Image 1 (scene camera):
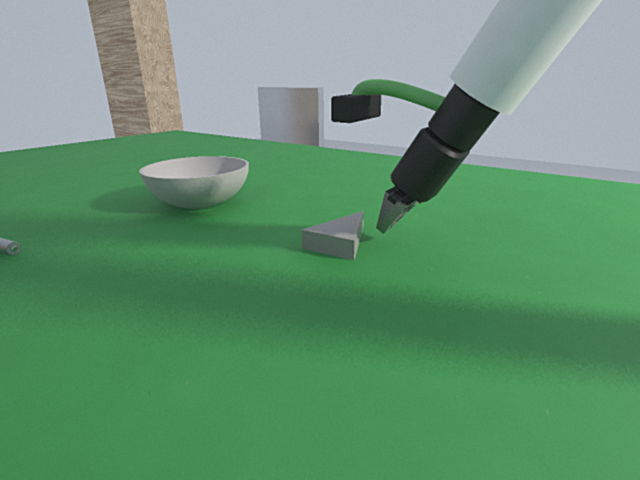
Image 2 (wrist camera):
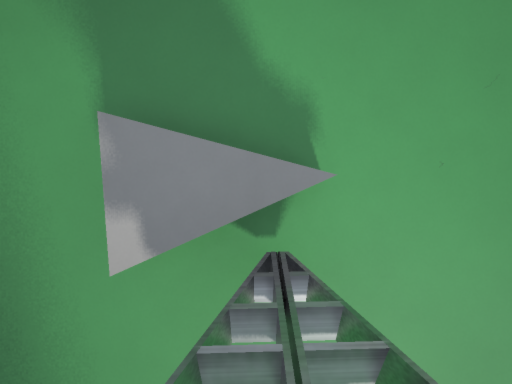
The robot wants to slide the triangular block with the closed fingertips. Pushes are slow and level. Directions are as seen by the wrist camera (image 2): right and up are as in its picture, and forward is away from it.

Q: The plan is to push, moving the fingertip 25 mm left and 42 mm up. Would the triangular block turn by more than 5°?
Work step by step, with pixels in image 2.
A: The push goes from (277, 261) to (214, 155).
In image 2, it goes mostly up.
The center of mass is at (188, 187).
The push's line passes right of the center of mass.
Pushing up, right of the center of mass, turns it counterclockwise.
Answer: Yes

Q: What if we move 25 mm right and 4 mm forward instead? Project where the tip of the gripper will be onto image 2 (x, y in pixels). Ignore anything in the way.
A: (337, 258)
